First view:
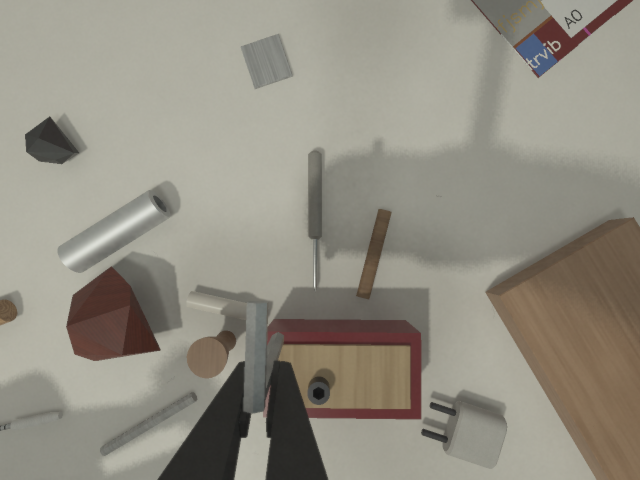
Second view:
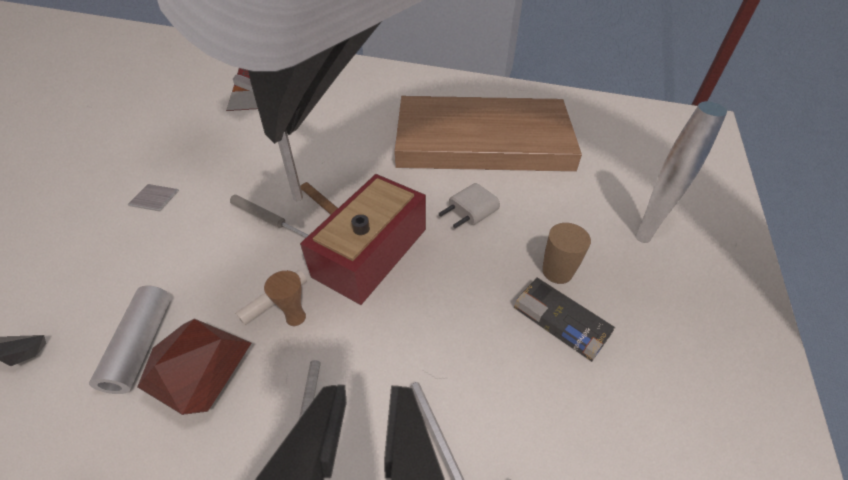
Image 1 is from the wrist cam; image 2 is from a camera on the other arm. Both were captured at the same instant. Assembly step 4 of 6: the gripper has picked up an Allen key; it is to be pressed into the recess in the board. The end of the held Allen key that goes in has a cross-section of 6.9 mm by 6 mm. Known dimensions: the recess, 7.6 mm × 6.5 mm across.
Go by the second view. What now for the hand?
Tilt the Allen key's rear end 2.3° closer to the camera, pivoting on its tip. Shift the Allen key 38.8 mm right and 12.9 mm closer to the camera. Then slide it straight in.

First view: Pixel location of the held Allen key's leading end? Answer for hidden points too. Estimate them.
[278, 338]

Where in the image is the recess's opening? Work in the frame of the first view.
[318, 393]

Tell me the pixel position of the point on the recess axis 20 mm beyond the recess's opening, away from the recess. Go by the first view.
[317, 408]

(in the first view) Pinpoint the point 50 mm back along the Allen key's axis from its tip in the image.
[266, 367]

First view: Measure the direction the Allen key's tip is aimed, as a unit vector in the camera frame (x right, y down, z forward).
[-0.03, 0.05, 1.00]

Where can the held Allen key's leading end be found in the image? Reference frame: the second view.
[298, 198]

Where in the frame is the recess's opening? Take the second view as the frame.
[359, 220]

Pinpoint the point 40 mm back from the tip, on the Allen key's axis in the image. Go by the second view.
[285, 150]

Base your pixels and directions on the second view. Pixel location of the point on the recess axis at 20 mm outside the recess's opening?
[356, 200]

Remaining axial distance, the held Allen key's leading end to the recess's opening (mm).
20.5 mm

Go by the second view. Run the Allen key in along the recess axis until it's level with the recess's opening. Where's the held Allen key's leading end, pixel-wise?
[304, 219]

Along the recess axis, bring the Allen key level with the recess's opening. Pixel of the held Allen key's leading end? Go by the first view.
[282, 330]
